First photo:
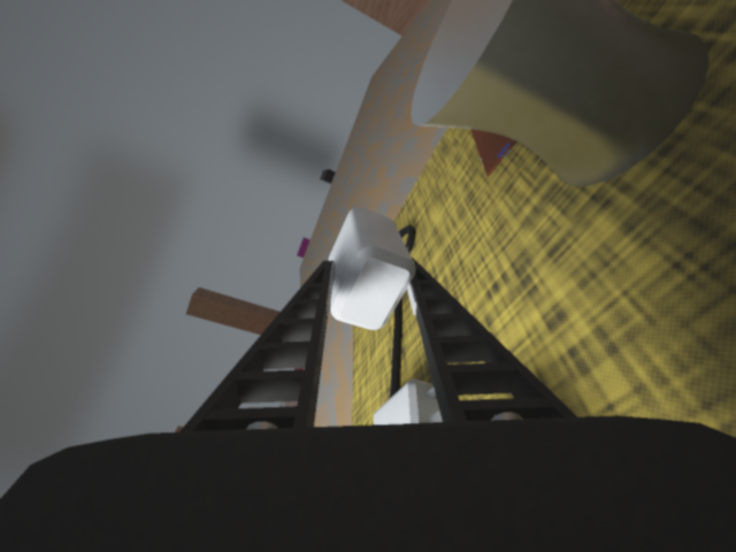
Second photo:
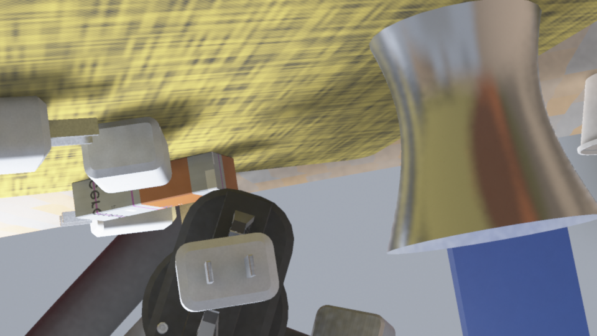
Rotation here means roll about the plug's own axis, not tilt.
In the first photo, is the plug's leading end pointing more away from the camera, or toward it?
Away
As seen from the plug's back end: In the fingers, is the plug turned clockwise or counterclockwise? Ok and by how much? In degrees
Clockwise, 26°
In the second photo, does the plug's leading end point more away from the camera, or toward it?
Toward
